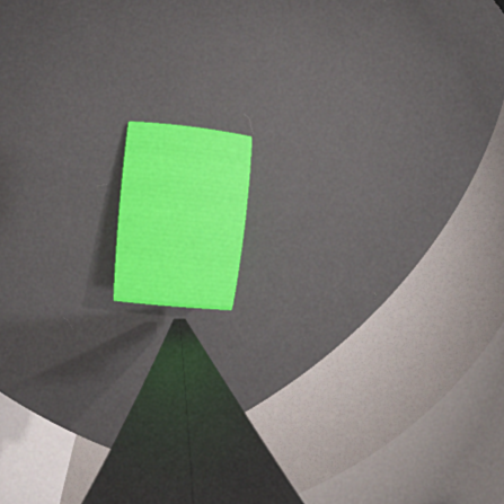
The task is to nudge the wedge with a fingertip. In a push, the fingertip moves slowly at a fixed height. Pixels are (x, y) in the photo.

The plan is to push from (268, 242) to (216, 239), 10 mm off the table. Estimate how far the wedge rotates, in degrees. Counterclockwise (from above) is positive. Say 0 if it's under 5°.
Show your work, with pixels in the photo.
In the photo, it goes mostly left.
The center of mass is at (180, 235).
The push's line passes through the center of mass.
Pushing left, through the center of mass, slides it with almost no turn.
Answer: 0
